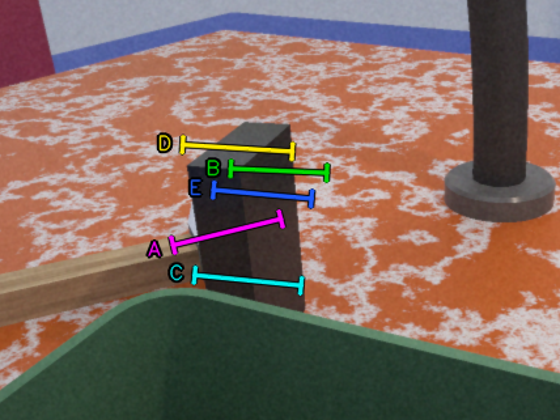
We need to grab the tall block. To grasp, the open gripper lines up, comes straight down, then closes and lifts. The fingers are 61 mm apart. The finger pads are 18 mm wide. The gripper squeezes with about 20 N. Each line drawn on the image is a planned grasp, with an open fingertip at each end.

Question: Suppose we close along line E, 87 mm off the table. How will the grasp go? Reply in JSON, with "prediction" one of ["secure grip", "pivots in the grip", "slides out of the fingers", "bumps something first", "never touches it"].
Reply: {"prediction": "secure grip"}
